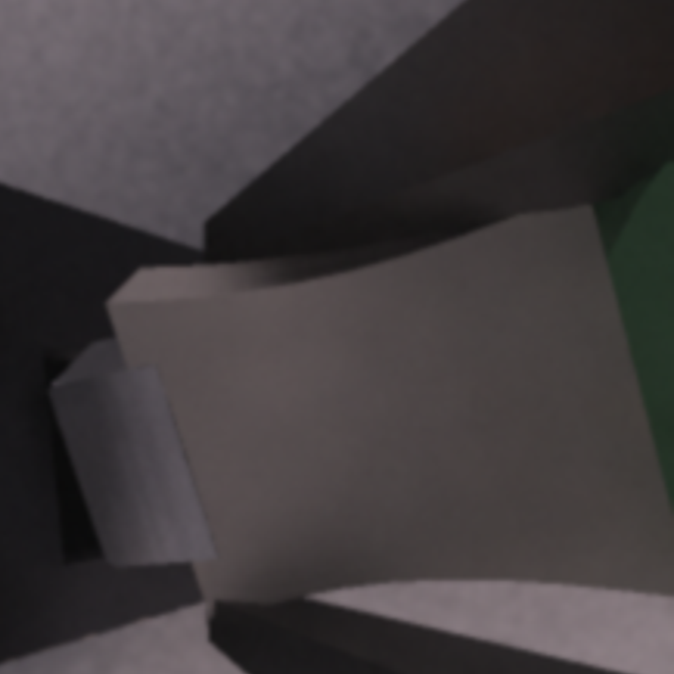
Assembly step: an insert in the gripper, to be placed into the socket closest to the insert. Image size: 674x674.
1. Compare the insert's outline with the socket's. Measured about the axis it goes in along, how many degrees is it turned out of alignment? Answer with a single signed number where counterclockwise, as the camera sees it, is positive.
+23 degrees

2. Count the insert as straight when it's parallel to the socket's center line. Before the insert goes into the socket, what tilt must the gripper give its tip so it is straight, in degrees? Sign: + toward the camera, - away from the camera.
-3°

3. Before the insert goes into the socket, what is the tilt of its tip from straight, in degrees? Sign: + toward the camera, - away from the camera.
+3°

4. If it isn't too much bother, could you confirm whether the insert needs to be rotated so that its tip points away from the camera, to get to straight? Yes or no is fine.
Yes

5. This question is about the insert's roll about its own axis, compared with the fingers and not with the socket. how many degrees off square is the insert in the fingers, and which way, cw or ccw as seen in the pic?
22° ccw

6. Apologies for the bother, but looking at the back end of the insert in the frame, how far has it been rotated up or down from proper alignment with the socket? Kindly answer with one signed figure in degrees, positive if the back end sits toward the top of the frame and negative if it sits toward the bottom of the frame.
+4°

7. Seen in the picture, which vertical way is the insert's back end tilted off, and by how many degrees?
Up, 4°
